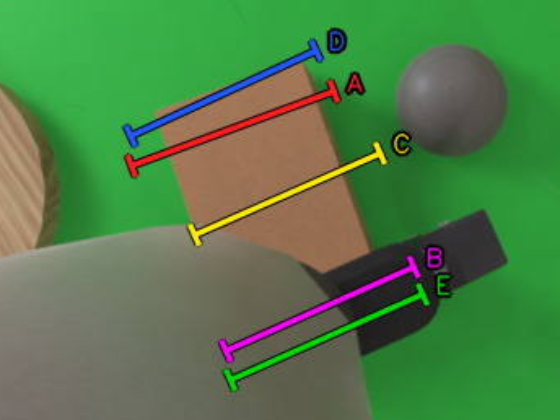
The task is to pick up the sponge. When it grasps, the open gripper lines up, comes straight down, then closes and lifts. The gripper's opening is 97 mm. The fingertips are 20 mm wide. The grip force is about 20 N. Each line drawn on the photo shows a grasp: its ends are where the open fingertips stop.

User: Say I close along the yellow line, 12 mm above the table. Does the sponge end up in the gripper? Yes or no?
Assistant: Yes
